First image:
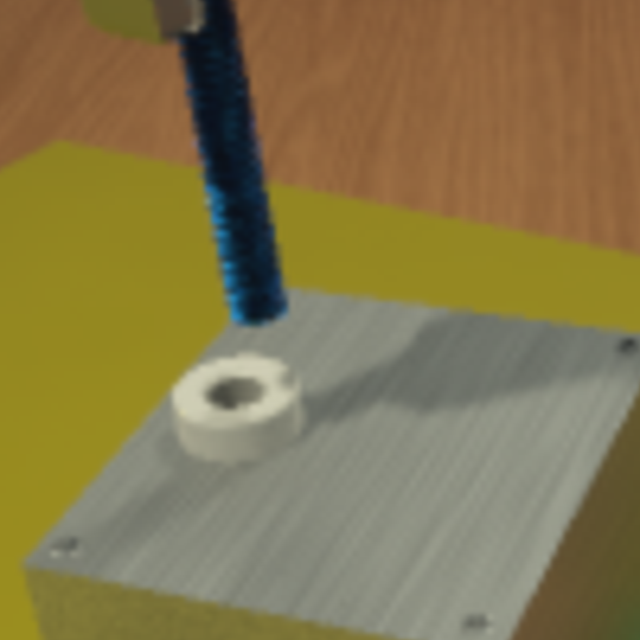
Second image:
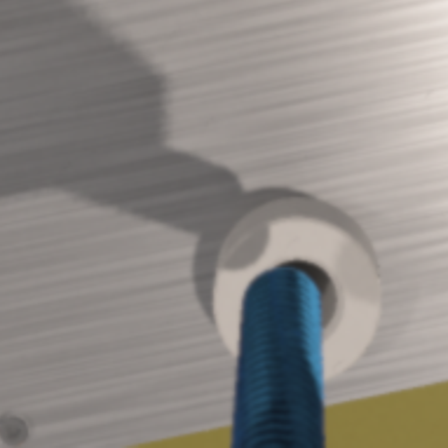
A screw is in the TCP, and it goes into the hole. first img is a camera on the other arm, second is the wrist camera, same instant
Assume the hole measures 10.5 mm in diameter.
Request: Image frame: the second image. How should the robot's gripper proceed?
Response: Tilt the screw's tail end 2.8° nearer to the camera, pivoting on its tip. Move the screw 2 mm to the right and 6 mm further from the camera. Then guide it straight in.
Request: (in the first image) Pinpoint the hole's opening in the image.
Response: [235, 388]
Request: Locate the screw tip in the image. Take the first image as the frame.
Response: [259, 313]
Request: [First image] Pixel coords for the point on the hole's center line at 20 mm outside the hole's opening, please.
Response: [219, 283]
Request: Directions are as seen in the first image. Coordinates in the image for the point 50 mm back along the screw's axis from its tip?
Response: [202, 7]
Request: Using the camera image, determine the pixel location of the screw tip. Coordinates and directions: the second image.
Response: [281, 304]
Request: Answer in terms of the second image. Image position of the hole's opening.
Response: [297, 302]
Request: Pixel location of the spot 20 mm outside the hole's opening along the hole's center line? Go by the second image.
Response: [296, 372]
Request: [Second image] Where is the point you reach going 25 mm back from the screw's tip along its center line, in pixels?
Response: [278, 413]
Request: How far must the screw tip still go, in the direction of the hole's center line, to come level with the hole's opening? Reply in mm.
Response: 15 mm
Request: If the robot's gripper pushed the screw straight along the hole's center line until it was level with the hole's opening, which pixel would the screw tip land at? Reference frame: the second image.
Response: [282, 255]
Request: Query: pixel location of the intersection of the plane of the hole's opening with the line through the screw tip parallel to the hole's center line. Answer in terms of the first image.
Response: [270, 391]
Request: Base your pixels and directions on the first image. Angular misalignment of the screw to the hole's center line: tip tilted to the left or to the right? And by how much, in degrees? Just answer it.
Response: Right, 2.2°
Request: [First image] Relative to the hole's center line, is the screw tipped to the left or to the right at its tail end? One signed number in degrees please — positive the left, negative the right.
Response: 2.2
